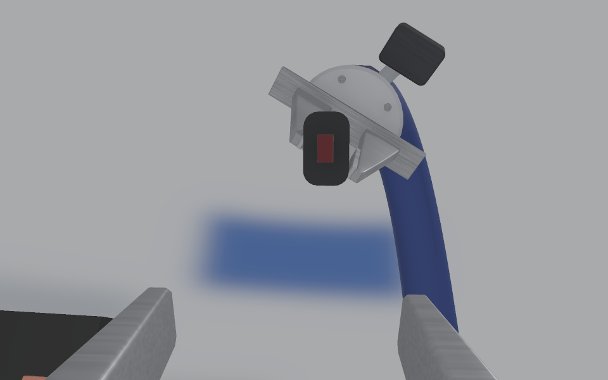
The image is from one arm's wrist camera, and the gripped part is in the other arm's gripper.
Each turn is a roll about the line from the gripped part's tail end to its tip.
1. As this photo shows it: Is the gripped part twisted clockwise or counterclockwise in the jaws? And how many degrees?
counterclockwise, 31°
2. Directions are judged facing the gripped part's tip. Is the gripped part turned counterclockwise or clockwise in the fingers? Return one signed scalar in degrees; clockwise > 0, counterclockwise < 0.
-31
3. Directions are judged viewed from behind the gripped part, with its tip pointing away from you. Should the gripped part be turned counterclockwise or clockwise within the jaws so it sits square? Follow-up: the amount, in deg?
counterclockwise, 31°
